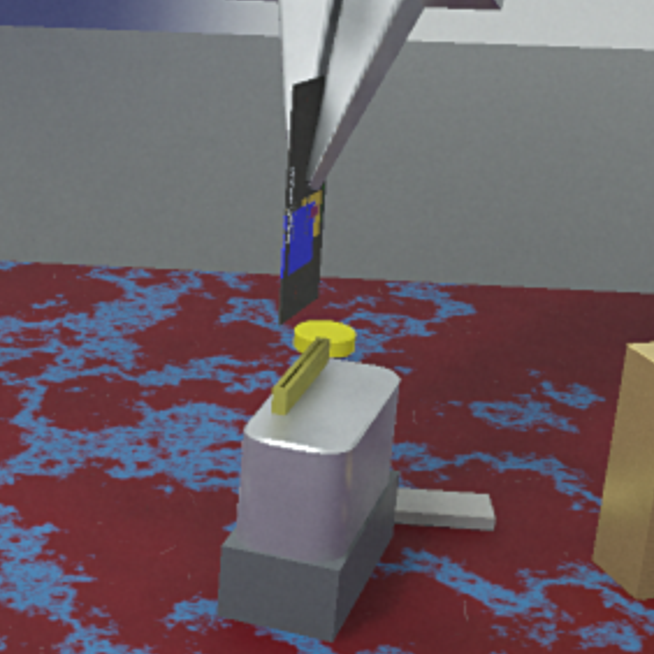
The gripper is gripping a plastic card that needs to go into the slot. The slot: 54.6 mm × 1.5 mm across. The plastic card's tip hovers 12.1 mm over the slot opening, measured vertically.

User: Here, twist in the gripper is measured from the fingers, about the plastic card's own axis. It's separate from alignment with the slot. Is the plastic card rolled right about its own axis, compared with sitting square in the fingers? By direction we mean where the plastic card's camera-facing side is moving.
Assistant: Yes
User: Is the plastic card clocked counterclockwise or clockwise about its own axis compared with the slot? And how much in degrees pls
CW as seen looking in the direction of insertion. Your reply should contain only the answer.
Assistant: 0 degrees
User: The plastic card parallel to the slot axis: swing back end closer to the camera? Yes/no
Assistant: Yes
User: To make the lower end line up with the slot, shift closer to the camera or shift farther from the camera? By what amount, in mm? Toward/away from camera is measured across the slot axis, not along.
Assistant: Hard to tell from this view: somewhere between 29.0 mm closer and 18.0 mm closer. A closer look or another angle would help.
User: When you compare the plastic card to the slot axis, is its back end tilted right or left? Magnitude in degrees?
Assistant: 1 degree left
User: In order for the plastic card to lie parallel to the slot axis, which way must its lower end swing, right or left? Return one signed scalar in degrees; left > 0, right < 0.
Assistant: 1
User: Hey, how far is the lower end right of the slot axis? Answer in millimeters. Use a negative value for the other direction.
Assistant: -3.1
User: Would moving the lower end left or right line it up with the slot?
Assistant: Right
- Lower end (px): x=298, y=311
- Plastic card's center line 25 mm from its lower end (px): x=302, y=245
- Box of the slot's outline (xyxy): [280, 339, 324, 387]
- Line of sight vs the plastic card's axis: 78 degrees
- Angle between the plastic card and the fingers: 24 degrees
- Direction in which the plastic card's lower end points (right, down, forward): [-0.01, 0.96, 0.27]
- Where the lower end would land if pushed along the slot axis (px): x=296, y=341
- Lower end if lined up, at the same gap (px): x=305, y=331
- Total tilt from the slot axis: 7 degrees
